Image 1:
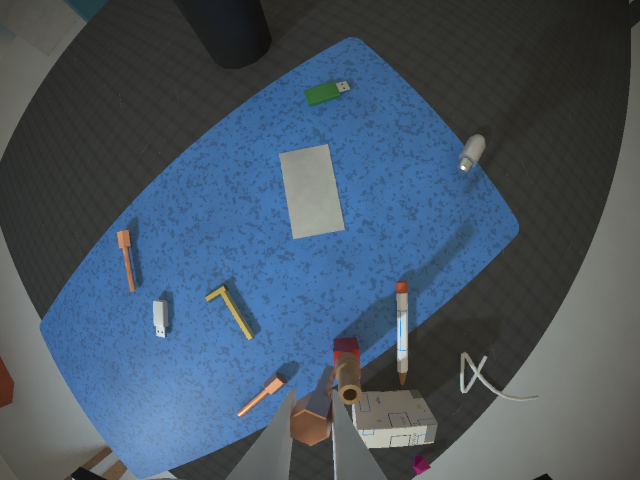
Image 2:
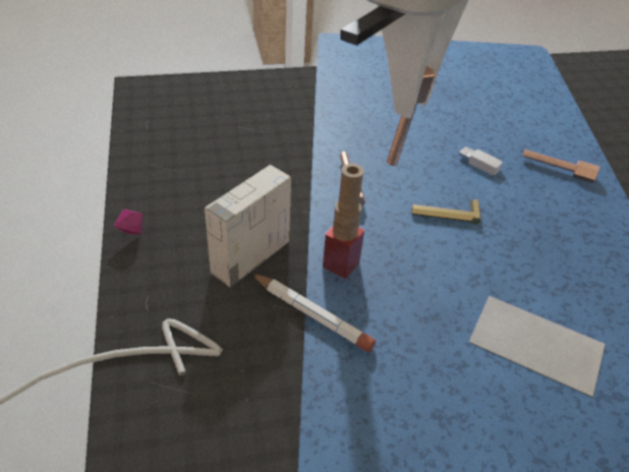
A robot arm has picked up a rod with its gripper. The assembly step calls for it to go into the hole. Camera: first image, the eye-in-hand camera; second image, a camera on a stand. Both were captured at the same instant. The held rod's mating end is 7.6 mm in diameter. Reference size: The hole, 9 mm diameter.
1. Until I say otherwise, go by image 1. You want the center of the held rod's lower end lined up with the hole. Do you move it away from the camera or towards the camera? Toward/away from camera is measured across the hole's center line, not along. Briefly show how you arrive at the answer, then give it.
Image 1: tip at (330, 371), hole at (350, 394)
Image 2: tip at (391, 162), hole at (352, 170)
Let g be the gap along the axis, d the offset away from image 1's camera, and s the offset to the right in image 1
s ≈ -11.7 mm
In image 1 it looks -15.1 mm out along the axis: 0.48 g + 0.88 d + 0.06 s = -15.1
In image 2 it looks 7.9 mm out along the axis: 0.79 g + 0.3 d - 0.53 s = 7.9
Solving: g = 10.5 mm, d = -22.1 mm
=> away

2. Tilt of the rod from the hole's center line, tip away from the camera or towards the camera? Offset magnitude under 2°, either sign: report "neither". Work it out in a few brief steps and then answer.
Tip at (330, 371)
50 mm back along its center line: (316, 408)
If it were straight, that would be at (327, 416)
The difference has a component of 8.0 px towards the camera
At about 1.92 px/mm, that's 8.0 / 1.92 = 4.2 mm
Its rear end leans asin(4.2 / 50) = 5° that way, so its tip points away from the camera
=> away

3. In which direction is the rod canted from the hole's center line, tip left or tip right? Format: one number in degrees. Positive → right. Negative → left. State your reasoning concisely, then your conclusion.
Tip at (330, 371)
50 mm back along its center line: (316, 408)
If it were straight, that would be at (327, 416)
The difference has a component of 10.8 px left
At about 2.4 px/mm, that's 10.8 / 2.4 = 4.5 mm
Its rear end leans asin(4.5 / 50) = 5° that way, so its tip points right
=> 5
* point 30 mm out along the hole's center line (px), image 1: (352, 419)
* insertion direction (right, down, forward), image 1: [0.06, 0.05, 1.00]
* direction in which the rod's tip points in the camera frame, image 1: [0.15, 0.13, 0.98]
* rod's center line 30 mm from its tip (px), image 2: (404, 124)
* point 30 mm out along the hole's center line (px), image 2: (357, 133)
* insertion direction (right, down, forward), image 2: [-0.05, 0.72, 0.69]
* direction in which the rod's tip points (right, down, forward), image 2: [-0.17, 0.73, 0.66]
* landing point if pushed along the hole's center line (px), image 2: (389, 175)
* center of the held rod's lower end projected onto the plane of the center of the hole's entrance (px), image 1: (330, 364)

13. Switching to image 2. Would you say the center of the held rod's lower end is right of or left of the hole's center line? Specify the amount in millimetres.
right, 25.1 mm
